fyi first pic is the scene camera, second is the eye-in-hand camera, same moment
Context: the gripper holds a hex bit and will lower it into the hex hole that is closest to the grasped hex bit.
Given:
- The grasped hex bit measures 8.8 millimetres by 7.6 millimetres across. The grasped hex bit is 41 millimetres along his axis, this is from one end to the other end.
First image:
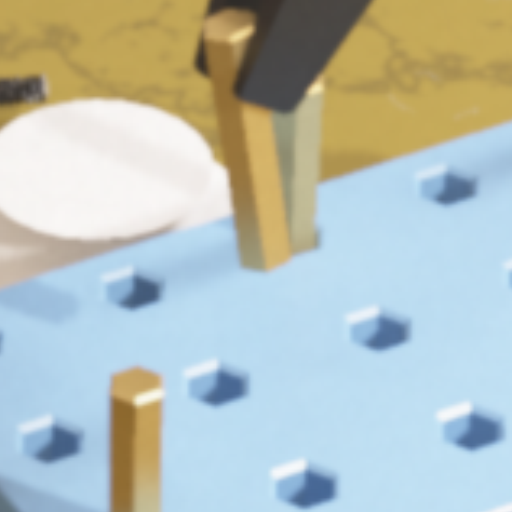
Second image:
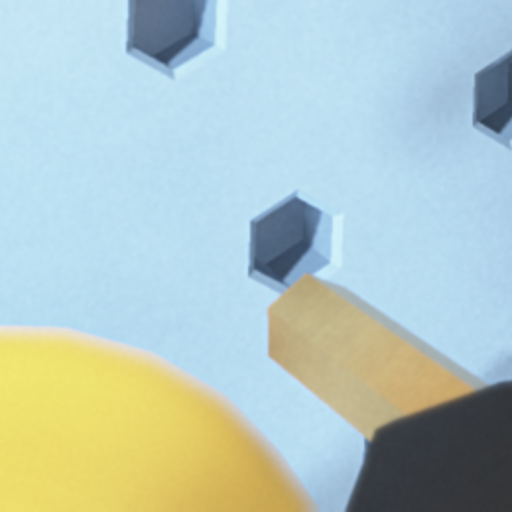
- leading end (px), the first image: (265, 259)
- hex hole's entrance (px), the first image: (216, 383)
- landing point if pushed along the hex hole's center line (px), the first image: (260, 384)
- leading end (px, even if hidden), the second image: (304, 319)

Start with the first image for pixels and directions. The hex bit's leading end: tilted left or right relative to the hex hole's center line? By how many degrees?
9 deg right

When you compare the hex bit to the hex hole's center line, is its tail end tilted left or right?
left
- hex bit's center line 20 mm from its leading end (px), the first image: (247, 146)
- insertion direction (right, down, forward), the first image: [0.05, 0.74, 0.67]
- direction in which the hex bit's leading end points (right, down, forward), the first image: [0.20, 0.78, 0.60]
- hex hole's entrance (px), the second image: (296, 244)
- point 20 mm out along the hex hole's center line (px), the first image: (218, 278)

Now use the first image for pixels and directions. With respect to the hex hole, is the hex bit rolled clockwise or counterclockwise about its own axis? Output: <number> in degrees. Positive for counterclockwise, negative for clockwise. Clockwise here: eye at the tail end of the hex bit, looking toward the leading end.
5

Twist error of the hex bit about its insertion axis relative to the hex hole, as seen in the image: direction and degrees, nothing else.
counterclockwise 5°

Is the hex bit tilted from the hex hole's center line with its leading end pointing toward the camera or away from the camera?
toward

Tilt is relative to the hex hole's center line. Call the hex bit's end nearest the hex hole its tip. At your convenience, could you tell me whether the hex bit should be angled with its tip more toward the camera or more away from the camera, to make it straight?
Away
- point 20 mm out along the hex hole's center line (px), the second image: (362, 300)

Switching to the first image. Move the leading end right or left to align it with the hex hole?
left

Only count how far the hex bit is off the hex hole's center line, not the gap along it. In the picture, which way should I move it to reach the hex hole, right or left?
left
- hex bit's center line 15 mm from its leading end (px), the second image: (388, 382)
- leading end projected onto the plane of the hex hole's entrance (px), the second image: (232, 249)
